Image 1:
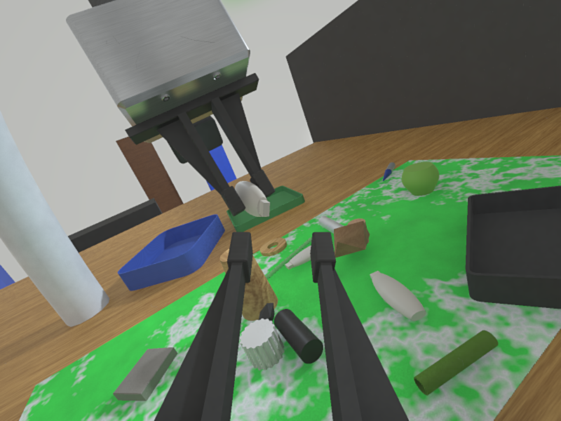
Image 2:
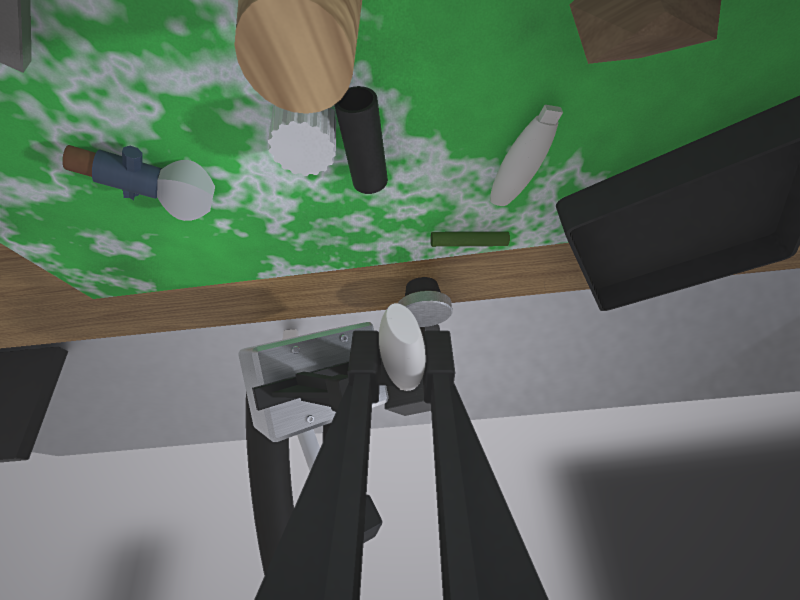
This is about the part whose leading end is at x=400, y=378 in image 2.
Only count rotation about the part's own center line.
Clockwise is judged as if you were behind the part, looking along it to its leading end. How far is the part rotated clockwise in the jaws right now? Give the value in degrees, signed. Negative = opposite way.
-28

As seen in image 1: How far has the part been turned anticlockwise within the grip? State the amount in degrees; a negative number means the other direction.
-28

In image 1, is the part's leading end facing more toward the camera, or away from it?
toward
